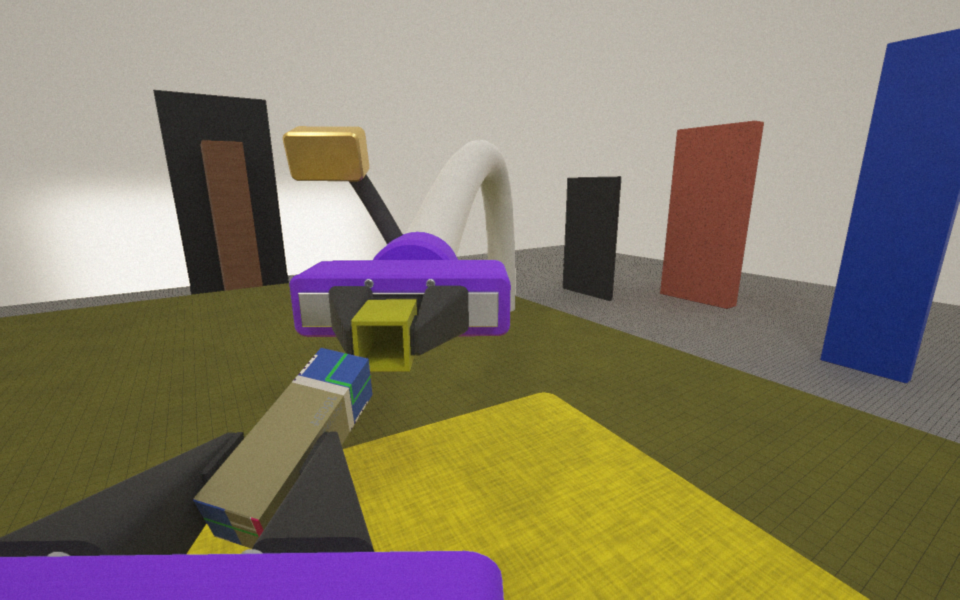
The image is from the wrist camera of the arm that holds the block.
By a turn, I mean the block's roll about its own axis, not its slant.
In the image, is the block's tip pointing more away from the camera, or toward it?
away

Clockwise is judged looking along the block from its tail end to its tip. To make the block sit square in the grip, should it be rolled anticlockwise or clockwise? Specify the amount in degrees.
anticlockwise, 4 degrees

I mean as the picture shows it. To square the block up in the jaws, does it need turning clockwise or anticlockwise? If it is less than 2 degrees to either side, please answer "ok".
anticlockwise
